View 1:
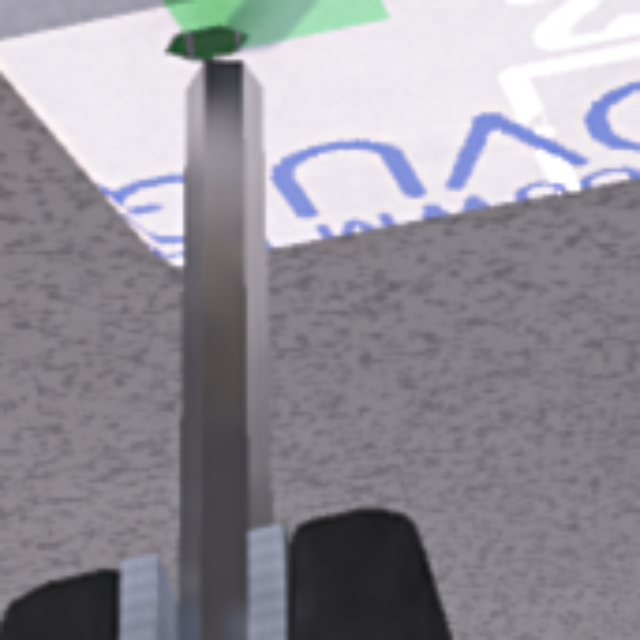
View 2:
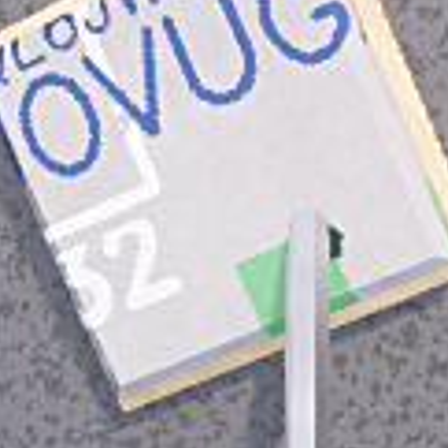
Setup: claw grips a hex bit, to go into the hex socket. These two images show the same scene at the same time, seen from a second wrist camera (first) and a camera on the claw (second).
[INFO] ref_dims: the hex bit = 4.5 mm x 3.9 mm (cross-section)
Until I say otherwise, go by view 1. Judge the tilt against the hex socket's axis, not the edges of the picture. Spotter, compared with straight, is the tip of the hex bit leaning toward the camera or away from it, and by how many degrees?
Away from the camera, 33°

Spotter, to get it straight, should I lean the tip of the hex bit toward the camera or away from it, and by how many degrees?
Toward the camera, 33°

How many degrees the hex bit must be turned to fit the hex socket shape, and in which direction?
15° counterclockwise

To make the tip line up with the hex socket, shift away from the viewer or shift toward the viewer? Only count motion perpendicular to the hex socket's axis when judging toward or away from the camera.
Toward

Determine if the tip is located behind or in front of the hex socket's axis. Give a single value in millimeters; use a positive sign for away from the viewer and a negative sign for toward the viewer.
3

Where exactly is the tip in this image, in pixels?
(224,85)

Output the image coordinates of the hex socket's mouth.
(206,43)

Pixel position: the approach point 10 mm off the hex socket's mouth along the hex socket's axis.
(225,207)

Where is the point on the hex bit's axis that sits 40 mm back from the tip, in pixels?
(226,564)

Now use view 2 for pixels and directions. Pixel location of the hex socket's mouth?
(323,243)

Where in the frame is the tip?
(308,220)

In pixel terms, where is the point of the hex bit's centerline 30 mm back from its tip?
(307,424)

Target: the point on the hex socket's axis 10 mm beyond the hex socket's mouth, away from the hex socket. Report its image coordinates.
(303,259)

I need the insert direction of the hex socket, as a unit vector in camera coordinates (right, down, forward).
[0.21, -0.13, 0.97]

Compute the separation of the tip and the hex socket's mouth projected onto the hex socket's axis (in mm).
1 mm

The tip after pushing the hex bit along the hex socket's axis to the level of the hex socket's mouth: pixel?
(311,218)

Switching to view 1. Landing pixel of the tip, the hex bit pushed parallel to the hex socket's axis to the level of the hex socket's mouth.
(221,62)
